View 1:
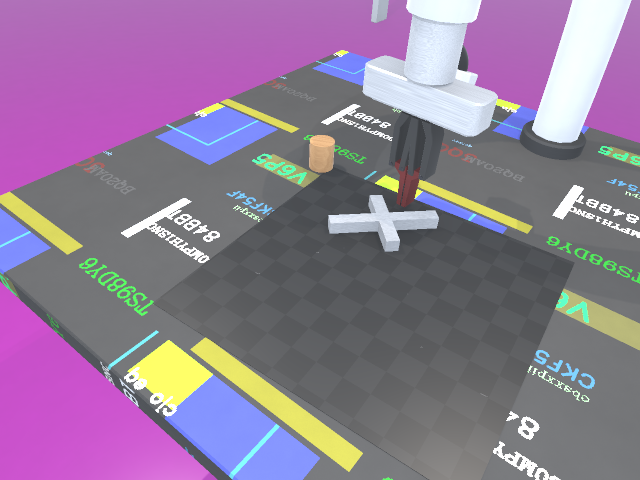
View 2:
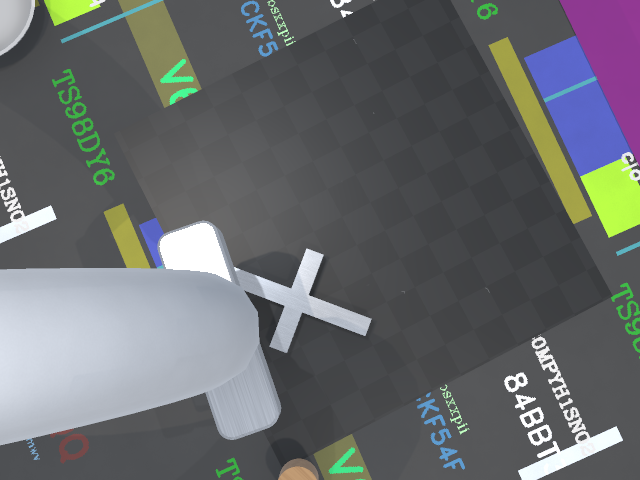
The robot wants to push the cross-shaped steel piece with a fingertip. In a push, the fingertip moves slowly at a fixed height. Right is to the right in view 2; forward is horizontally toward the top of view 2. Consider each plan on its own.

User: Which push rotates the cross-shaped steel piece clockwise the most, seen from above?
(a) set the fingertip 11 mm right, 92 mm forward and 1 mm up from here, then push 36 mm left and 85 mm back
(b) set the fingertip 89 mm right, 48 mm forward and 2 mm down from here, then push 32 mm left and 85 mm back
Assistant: (b)

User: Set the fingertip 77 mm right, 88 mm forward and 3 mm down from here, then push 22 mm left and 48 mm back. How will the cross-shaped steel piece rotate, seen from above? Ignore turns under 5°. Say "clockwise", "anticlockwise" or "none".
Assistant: none

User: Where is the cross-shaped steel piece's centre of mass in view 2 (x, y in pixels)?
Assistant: [296, 300]

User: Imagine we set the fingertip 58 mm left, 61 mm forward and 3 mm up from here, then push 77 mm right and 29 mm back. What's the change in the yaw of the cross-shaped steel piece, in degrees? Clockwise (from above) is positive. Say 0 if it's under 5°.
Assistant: 0

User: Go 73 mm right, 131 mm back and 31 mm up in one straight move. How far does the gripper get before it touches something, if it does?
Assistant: About 116 mm

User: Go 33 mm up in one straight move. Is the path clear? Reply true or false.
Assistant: true

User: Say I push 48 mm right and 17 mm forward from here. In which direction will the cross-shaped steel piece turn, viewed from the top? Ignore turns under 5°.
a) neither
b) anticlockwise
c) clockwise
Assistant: b

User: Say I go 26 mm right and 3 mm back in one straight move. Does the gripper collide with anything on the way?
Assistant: Yes.

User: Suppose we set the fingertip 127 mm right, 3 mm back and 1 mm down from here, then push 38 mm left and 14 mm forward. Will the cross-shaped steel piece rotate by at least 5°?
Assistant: No.
